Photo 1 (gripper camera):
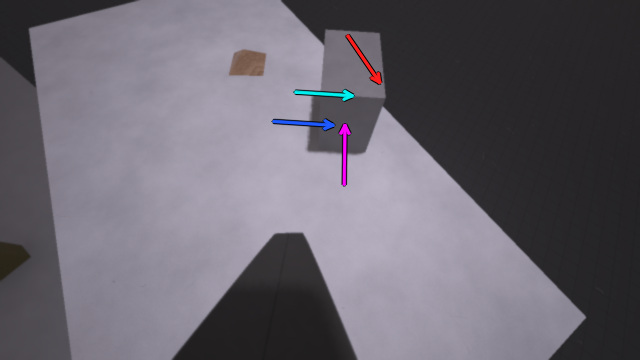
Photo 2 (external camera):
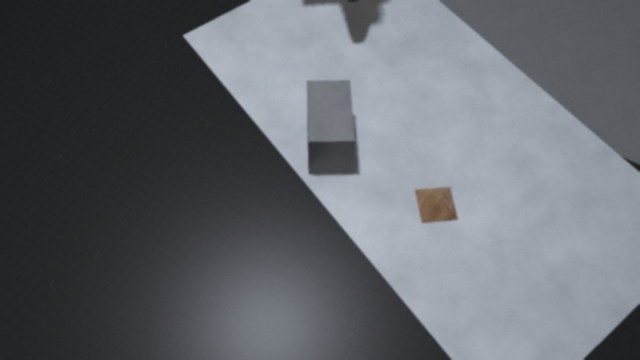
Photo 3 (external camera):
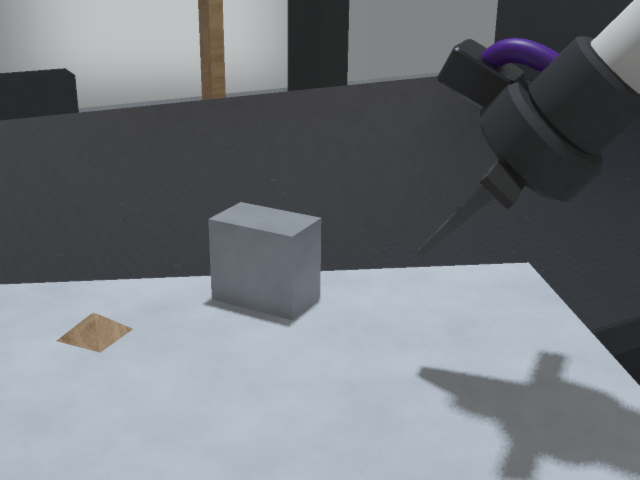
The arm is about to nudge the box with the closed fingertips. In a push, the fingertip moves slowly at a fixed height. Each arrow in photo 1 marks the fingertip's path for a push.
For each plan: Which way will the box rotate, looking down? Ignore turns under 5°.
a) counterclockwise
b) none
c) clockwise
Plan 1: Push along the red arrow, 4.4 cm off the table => c
